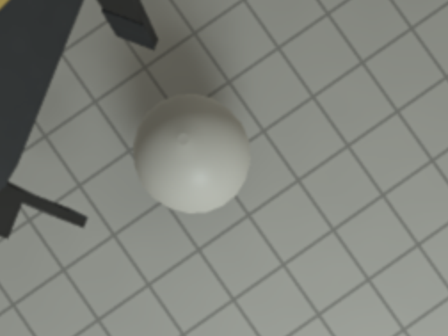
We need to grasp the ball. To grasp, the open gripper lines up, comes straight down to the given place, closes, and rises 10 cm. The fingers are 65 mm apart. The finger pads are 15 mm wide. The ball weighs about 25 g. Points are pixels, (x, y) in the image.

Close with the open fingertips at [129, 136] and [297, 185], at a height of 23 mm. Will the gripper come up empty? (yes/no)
no
